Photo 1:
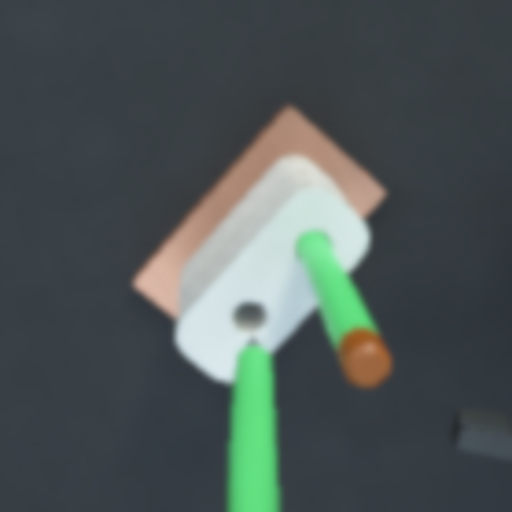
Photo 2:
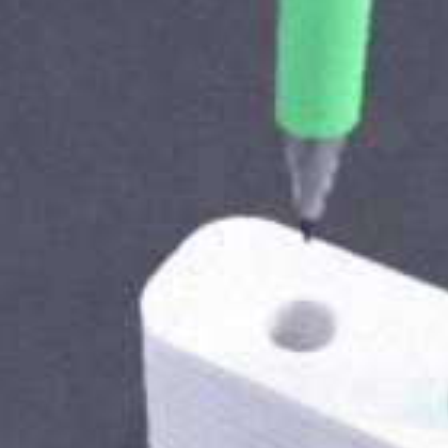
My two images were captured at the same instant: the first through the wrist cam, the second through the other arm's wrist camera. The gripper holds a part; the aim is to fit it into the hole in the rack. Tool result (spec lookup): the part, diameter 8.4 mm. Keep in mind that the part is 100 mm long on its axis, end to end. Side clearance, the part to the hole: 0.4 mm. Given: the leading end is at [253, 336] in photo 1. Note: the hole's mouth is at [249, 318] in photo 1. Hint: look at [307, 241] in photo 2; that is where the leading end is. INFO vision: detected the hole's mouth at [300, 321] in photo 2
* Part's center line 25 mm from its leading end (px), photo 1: [253, 379]
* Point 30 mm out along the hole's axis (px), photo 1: [257, 366]
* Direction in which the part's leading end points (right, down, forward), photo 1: [0.00, -0.30, 0.95]
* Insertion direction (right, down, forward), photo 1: [-0.07, -0.31, 0.95]
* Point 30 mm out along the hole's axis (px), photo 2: [318, 101]
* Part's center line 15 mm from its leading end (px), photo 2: [316, 120]
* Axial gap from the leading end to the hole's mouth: 12.2 mm
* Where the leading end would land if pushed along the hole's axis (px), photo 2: [300, 322]
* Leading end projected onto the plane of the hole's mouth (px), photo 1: [250, 318]

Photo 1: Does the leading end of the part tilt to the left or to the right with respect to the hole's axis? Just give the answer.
Right

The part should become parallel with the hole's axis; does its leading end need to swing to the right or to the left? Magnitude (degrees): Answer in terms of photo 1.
3° left

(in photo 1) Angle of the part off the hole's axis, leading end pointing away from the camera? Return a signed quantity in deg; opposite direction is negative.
1
